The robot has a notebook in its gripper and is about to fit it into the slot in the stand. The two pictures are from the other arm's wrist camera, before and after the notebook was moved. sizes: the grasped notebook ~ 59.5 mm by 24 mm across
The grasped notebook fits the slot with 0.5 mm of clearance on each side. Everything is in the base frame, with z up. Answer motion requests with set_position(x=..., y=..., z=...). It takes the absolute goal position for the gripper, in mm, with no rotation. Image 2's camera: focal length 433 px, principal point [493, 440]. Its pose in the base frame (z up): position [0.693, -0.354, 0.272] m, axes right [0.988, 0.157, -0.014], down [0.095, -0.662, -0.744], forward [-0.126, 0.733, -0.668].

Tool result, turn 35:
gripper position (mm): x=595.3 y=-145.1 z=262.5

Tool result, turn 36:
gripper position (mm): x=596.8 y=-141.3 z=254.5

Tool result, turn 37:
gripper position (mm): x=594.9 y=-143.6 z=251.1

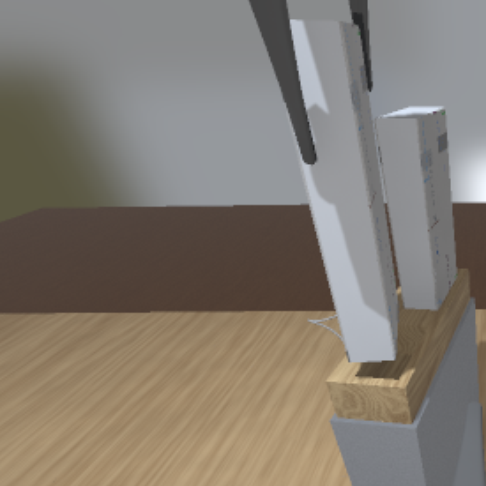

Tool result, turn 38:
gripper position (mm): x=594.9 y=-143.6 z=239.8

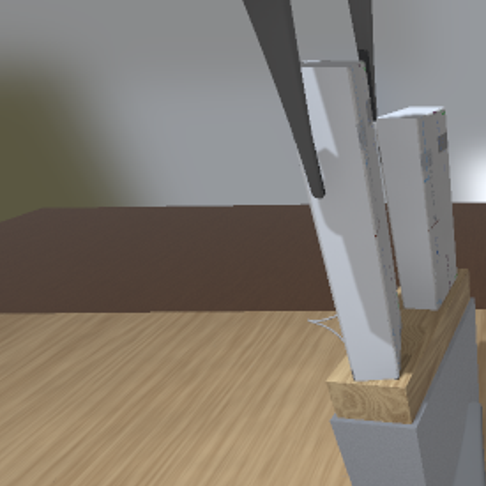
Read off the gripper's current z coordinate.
239.8 mm

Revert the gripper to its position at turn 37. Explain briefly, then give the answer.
Now at x=594.9 y=-143.6 z=239.8
Move by x=0.0 y=0.0 z=11.3
x: 594.9 + 0.0 = 594.9
y: -143.6 + 0.0 = -143.6
z: 239.8 + 11.3 = 251.1
Final answer: set_position(x=594.9, y=-143.6, z=251.1)
